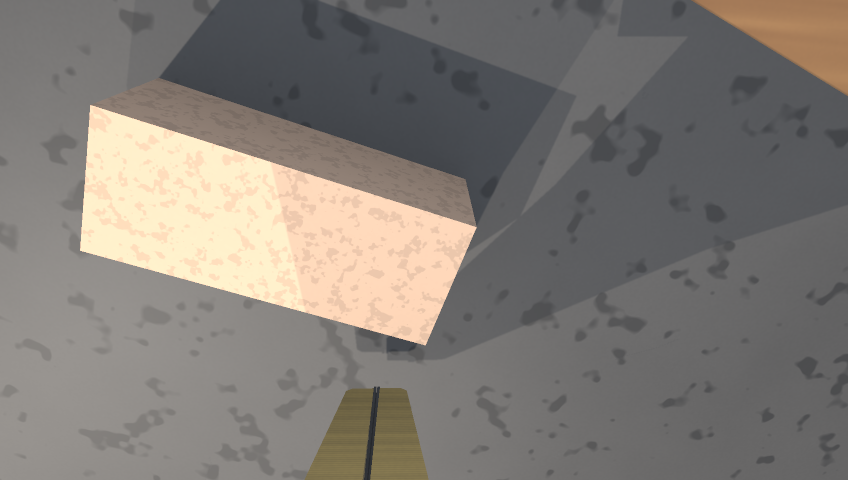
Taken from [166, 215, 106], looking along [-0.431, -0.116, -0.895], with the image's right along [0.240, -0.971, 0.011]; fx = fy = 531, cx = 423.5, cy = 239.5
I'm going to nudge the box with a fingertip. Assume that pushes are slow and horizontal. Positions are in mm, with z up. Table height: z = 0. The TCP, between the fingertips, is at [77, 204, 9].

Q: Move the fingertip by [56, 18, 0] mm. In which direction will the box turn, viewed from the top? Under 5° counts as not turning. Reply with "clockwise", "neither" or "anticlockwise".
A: anticlockwise

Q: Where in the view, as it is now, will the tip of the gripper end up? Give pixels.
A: [344, 160]

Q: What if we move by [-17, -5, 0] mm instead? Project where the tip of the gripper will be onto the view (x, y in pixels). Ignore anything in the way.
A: [382, 448]

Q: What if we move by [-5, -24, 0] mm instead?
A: [468, 427]
